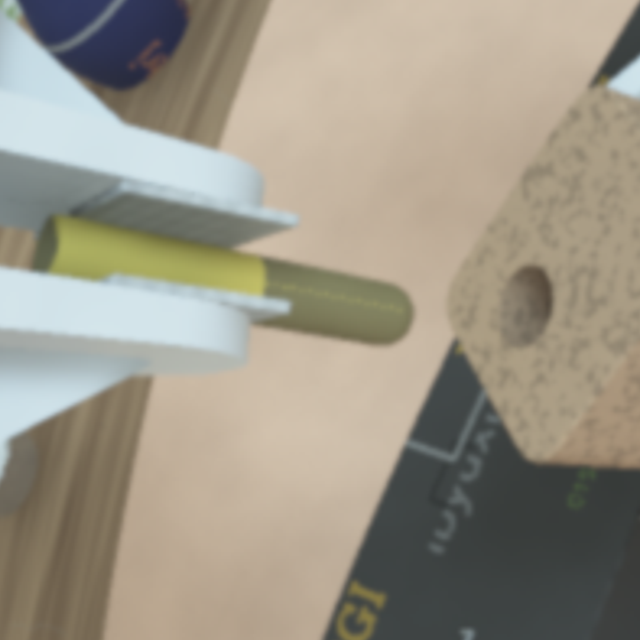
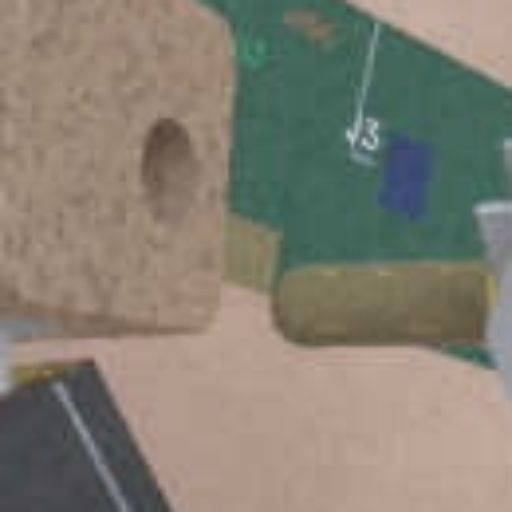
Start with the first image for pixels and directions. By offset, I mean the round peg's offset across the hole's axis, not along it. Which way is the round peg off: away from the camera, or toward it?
away
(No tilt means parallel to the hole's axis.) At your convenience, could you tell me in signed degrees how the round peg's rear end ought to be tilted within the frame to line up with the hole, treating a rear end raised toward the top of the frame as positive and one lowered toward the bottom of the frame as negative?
-2°
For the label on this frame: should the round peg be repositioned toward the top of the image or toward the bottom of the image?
Top
